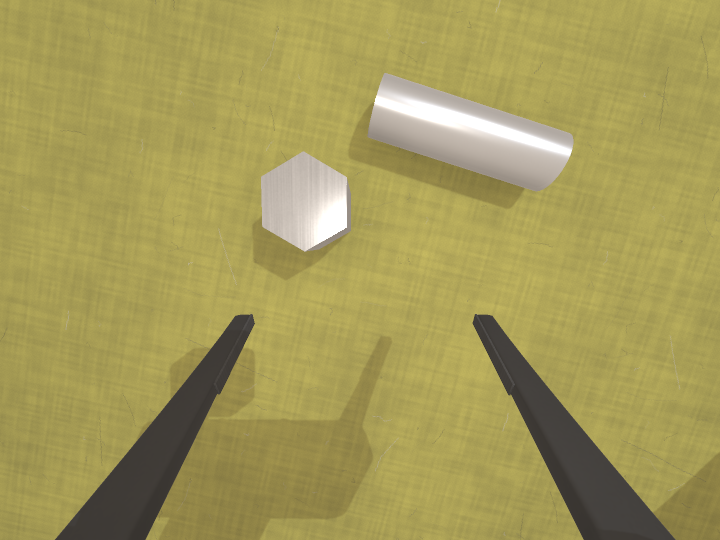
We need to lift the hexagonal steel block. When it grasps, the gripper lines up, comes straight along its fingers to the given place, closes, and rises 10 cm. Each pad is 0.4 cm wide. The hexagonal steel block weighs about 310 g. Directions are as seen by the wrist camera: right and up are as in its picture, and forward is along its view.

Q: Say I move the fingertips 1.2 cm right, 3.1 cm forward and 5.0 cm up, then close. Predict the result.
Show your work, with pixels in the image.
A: Open fingertips: (305, 197) and (471, 197)
Their height above the table: 2.3 cm
Way in: a finger hits the hexagonal steel block at (297, 214).
Answer: A finger hits the hexagonal steel block on the way in.
